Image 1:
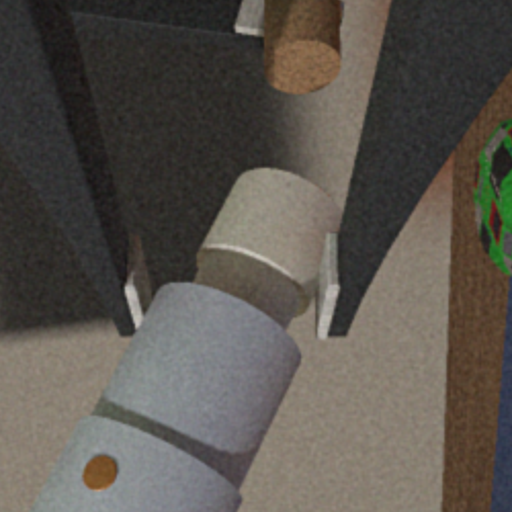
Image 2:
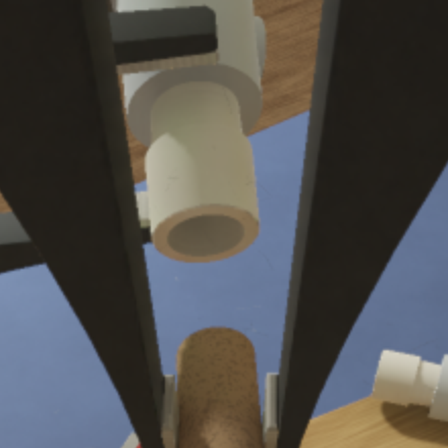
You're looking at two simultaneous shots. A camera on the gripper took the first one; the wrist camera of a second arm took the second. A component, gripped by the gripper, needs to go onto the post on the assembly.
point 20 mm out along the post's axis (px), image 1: (303, 148)
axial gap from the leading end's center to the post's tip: 34.5 mm

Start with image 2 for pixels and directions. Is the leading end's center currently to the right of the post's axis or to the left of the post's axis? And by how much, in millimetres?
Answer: left, 0.5 mm
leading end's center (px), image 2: (205, 236)
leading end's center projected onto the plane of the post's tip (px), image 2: (212, 346)
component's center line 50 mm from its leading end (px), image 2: (186, 30)

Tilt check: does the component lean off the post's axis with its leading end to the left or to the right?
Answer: right

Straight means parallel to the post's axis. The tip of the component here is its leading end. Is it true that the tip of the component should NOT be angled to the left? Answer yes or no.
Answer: no
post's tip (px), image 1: (302, 68)
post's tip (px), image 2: (215, 357)
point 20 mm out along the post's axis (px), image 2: (211, 290)
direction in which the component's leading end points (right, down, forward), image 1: [0.45, -0.86, 0.23]
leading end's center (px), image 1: (289, 208)

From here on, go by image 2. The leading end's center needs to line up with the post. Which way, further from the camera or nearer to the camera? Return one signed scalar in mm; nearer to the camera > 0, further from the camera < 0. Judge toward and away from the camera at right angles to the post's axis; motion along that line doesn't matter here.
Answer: -2.9

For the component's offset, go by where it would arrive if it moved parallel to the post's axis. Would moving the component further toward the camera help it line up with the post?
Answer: No

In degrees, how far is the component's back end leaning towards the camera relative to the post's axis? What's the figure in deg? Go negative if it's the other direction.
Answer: 24
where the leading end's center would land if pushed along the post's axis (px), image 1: (288, 67)
